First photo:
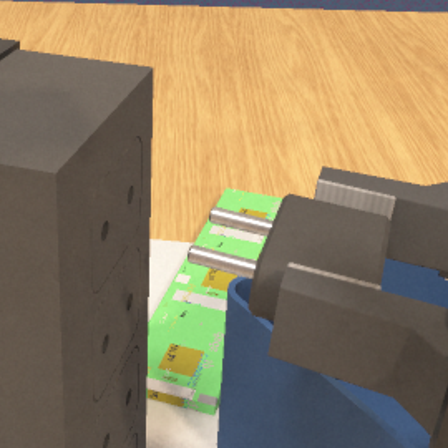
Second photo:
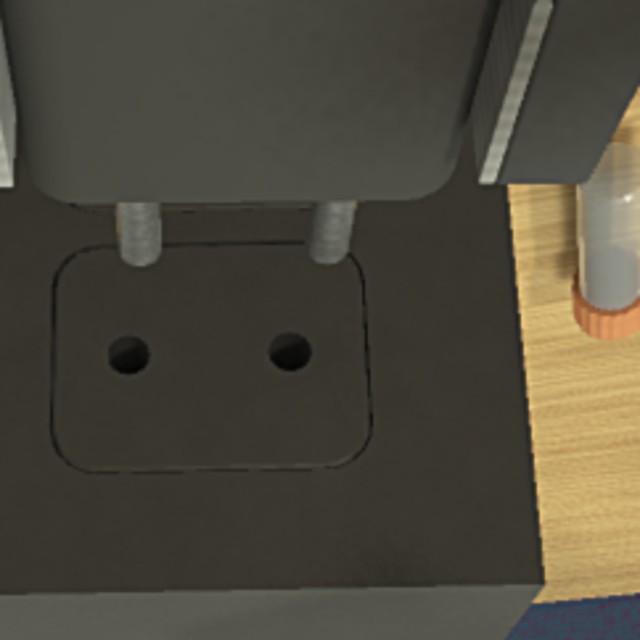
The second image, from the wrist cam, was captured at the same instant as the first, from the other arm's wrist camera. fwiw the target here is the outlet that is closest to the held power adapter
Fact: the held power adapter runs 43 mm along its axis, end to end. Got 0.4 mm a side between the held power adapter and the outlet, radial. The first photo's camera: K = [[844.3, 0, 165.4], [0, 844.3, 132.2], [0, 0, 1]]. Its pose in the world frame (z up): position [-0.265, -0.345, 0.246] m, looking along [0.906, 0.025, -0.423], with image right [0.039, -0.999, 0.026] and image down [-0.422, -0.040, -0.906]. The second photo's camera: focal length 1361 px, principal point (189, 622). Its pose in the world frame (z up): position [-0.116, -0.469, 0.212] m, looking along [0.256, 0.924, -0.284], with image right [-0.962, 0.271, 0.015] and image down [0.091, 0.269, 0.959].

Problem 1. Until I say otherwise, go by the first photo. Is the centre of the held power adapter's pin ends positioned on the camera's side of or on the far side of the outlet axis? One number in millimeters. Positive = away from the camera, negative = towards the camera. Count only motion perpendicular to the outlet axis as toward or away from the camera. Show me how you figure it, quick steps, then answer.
The first photo: tip at (200, 232), outlet at (118, 212)
The second photo: tip at (233, 249), outlet at (209, 353)
Let g be the gap along the axis, d the offset away from the first photo's camera, and s the offset downward in the first photo
s ≈ 1.4 mm
In the first photo it looks 20.6 mm out along the axis: 0.96 g + 0.29 d = 20.6
In the second photo it looks 2.5 mm across the axis (right is positive): -0.85 d + 0.52 s = 2.5
Solving: g = 22.1 mm, d = -2.1 mm
So: -2.1

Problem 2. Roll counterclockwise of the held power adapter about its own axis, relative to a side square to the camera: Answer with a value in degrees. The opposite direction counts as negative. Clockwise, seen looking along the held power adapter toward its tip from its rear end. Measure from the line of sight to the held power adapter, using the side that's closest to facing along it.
+33

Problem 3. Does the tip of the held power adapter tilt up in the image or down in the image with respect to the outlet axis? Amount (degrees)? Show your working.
Tip at (200, 232)
30 mm back along its center line: (322, 263)
If it were straight, that would be at (323, 255)
The difference has a component of 8.3 px down in the image
At about 4.28 px/mm, that's 8.3 / 4.28 = 1.9 mm
Its rear end leans asin(1.9 / 30) = 4° that way, so its tip points up in the image
So: Up, 4 degrees

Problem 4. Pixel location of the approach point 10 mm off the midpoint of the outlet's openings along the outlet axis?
(155, 219)

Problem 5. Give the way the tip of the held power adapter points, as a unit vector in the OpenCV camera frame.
[-0.95, -0.21, 0.24]

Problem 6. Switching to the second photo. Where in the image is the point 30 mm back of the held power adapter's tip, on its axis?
(244, 28)

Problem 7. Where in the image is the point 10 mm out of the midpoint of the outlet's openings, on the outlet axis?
(209, 310)

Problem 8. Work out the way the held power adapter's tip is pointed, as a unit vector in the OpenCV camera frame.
[0.00, 0.34, 0.94]

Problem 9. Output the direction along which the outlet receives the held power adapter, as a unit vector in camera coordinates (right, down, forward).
[0.02, 0.28, 0.96]

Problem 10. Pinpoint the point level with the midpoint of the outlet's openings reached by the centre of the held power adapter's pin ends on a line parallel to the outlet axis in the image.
(230, 352)

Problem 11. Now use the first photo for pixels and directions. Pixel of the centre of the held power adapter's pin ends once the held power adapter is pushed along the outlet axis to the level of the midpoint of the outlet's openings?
(114, 217)
